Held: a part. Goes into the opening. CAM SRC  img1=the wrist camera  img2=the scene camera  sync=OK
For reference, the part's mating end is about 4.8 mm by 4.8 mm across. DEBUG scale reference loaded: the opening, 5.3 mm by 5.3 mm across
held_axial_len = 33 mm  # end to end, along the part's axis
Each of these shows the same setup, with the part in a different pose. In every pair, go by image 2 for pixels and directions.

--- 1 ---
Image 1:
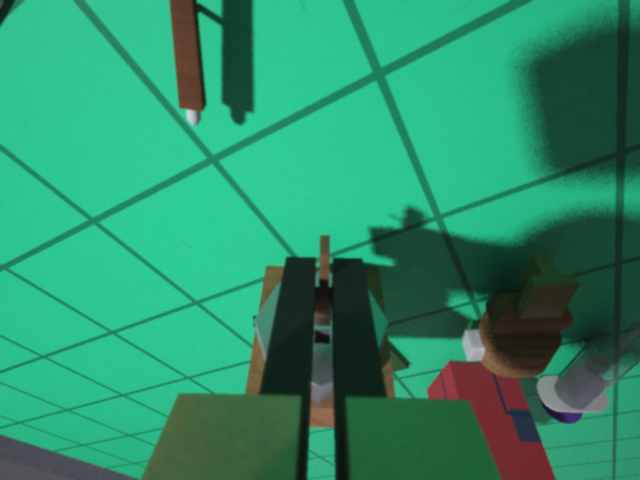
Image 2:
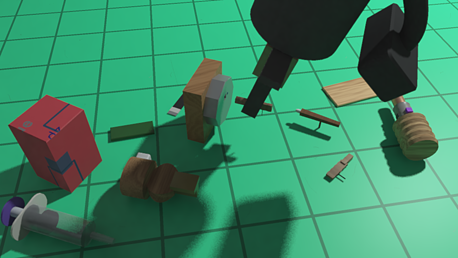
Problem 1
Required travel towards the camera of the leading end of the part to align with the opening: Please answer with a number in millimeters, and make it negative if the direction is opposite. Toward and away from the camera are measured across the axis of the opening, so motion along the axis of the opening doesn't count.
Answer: 0
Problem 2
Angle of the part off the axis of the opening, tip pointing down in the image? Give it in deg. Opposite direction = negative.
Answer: 0
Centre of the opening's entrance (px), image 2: (225, 97)

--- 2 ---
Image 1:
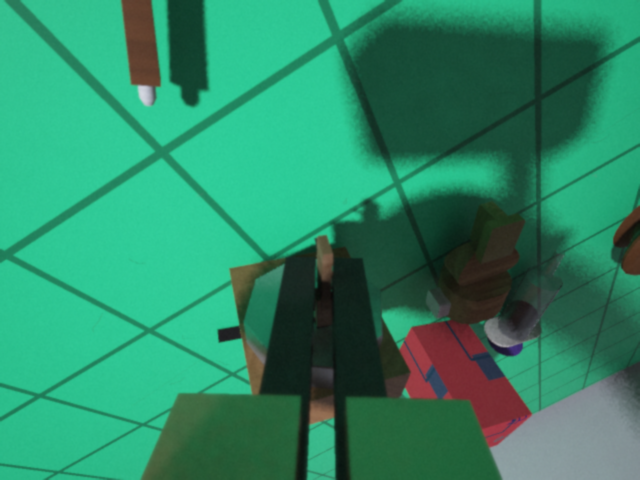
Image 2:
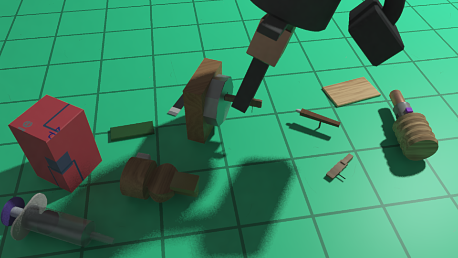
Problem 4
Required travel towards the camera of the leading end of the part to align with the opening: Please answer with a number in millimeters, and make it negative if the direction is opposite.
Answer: 0
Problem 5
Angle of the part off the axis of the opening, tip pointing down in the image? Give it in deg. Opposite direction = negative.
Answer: 3
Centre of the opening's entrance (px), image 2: (225, 97)
